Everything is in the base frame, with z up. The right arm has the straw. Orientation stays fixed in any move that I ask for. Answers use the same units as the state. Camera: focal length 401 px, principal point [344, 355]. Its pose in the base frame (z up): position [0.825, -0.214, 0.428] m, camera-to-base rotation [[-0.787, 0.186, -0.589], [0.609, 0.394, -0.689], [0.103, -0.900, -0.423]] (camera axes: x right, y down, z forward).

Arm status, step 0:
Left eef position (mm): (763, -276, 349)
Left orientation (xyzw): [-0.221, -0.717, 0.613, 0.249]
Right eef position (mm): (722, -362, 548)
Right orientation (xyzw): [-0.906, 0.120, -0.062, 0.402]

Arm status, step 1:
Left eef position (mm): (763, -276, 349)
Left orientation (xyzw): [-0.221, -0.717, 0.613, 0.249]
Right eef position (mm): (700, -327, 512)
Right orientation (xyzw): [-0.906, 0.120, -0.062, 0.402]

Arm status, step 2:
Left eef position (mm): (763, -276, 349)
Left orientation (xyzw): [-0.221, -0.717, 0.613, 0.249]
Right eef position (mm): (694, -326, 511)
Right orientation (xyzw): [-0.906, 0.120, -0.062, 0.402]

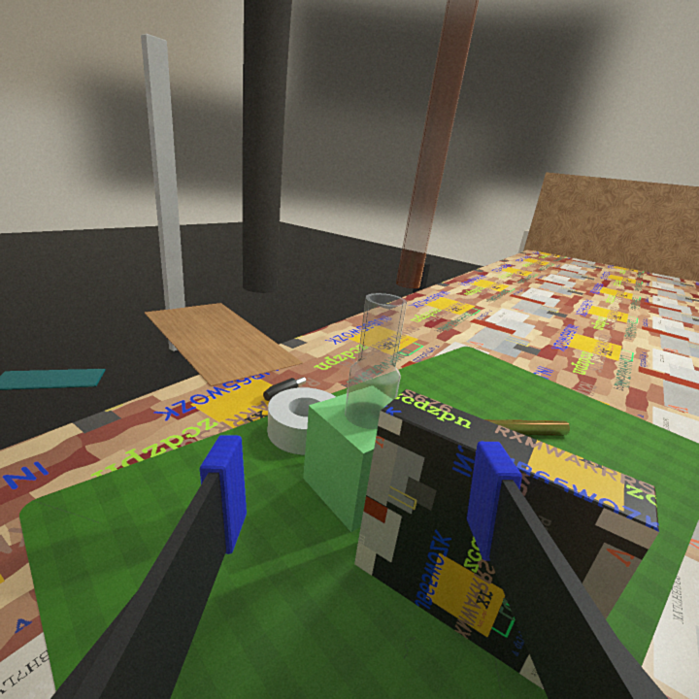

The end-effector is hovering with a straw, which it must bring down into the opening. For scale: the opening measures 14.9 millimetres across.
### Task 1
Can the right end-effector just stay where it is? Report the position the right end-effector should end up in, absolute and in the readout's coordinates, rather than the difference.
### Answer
(694, -326, 511)
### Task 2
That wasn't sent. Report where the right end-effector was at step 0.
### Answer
(722, -362, 548)
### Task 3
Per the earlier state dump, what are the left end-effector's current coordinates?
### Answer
(763, -276, 349)
